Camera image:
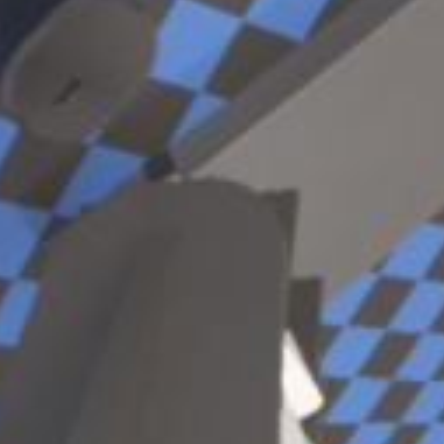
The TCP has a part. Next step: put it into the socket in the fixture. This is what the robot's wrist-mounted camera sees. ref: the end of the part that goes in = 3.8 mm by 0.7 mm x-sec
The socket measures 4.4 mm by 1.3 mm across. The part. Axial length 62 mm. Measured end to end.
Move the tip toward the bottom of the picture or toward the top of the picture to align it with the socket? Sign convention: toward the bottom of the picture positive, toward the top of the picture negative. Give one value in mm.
-6.0
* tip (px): (155, 158)
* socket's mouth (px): (68, 93)
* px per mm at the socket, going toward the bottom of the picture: 7.4
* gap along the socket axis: 9.7 mm
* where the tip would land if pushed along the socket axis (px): (132, 125)
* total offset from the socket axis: 9.9 mm
